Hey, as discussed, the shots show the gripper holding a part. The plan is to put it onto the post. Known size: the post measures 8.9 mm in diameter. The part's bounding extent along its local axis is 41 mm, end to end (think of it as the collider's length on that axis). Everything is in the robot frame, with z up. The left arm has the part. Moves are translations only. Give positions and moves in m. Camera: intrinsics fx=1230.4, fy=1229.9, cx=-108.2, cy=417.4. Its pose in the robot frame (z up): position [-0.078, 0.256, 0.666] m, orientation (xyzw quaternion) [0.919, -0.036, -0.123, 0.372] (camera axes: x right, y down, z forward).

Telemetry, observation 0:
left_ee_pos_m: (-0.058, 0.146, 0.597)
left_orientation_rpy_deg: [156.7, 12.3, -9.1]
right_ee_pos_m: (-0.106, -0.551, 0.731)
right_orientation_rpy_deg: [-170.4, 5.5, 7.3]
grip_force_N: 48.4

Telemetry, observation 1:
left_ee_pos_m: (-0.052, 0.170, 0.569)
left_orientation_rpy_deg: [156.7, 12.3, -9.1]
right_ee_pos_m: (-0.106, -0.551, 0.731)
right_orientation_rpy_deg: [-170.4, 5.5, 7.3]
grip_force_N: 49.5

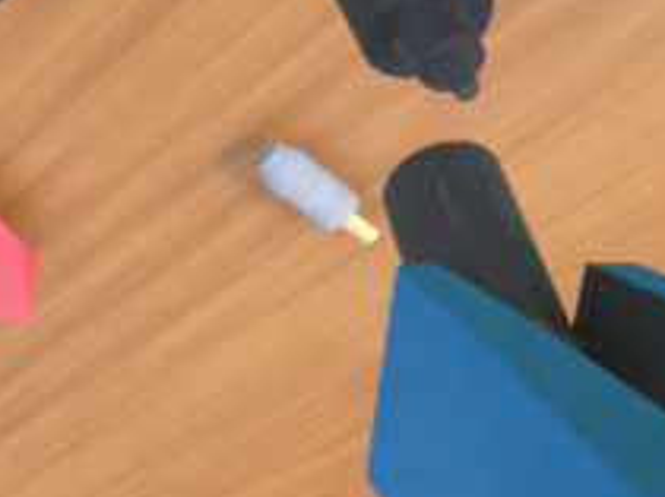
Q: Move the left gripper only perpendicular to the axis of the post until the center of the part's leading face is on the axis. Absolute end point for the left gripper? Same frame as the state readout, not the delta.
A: (-0.043, 0.168, 0.567)
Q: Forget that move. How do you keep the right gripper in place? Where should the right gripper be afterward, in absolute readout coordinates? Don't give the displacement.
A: (-0.106, -0.551, 0.731)
